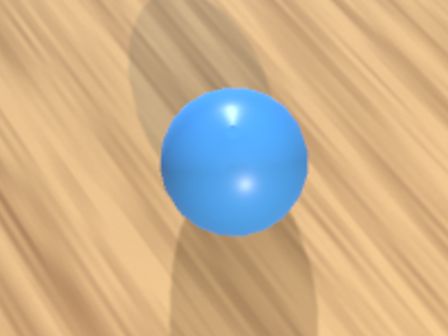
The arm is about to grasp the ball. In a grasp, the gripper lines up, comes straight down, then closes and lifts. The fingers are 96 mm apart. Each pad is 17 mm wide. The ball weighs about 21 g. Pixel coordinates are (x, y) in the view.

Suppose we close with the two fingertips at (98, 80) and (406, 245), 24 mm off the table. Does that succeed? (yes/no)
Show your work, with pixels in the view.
Way in: clear.
The fingers overlap it by 16 mm from their tips.
Width at the pads: 39 mm
Once gripped, the pads press on it about 10° from head-on.
Weight: about 21 g
Center of mass: (234, 161), 1 mm horizontally from the middle of where it's gripped
The pads can hold that.
Answer: yes
